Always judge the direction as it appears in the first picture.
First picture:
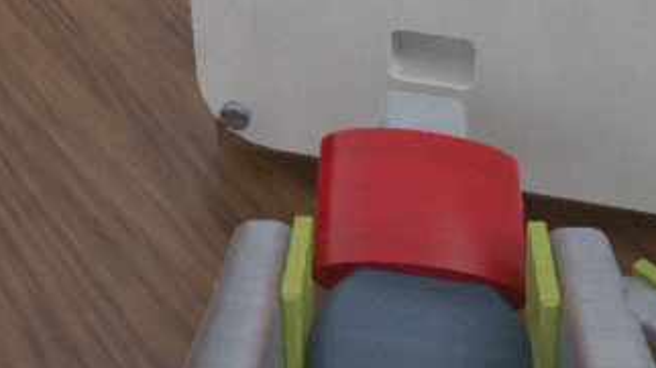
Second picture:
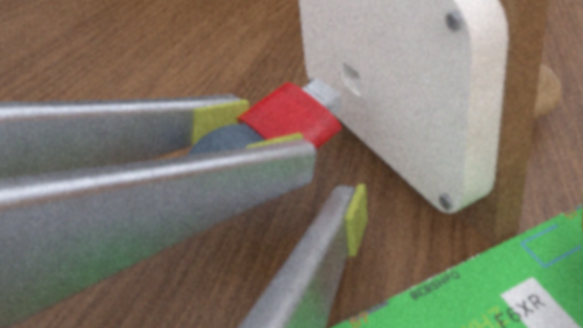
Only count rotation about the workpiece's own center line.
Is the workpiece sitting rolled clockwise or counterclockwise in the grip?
clockwise
